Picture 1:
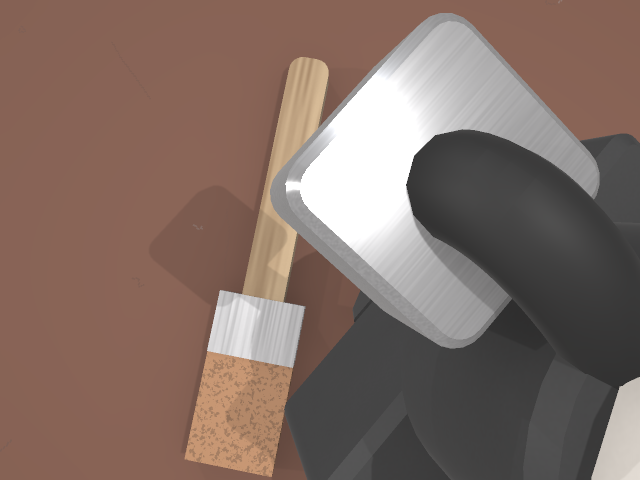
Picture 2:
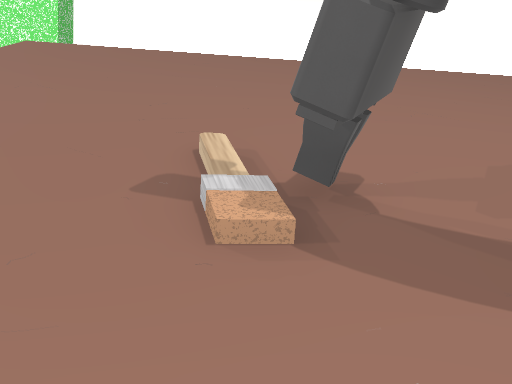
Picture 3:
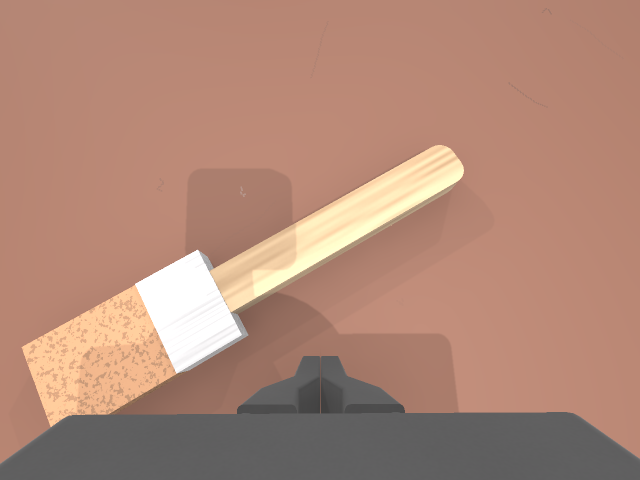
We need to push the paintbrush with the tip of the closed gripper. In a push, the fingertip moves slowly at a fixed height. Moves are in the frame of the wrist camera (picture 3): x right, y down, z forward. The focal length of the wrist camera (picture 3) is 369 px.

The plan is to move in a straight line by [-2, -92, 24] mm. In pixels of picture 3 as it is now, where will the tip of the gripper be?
[316, 149]

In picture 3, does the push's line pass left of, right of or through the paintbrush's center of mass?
Right of it

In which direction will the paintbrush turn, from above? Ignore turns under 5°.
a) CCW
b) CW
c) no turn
a
